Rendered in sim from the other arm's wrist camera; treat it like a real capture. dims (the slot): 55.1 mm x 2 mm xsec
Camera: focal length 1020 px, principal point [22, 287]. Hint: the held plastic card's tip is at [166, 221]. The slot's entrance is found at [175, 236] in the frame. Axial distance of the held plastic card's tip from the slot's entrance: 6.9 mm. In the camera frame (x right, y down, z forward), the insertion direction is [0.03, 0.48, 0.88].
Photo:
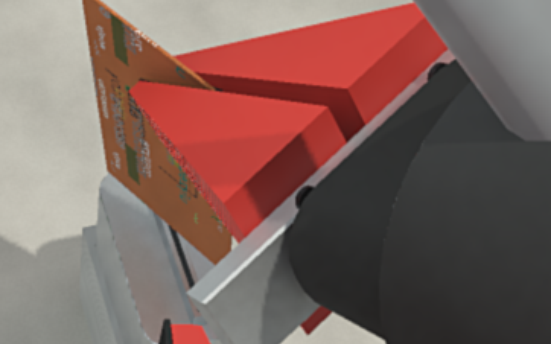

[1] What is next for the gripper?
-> Tilt the held plastic card's rear end 6° right and 4° farther from the camera, pivoting on its bottom. Turn it 28° clockwise, as seen from its rear end. Move the held plastic card 4 mm right and 1 mm closer to the camera. Then guide it straight in.

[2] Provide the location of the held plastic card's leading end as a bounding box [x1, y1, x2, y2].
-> [110, 172, 226, 273]

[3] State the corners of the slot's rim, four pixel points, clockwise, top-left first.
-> [148, 169], [154, 168], [203, 309], [197, 310]

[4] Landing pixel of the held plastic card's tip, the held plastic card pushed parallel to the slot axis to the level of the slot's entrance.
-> [164, 232]

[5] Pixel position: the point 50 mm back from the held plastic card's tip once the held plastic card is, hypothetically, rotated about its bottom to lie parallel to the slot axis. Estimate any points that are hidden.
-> [183, 123]
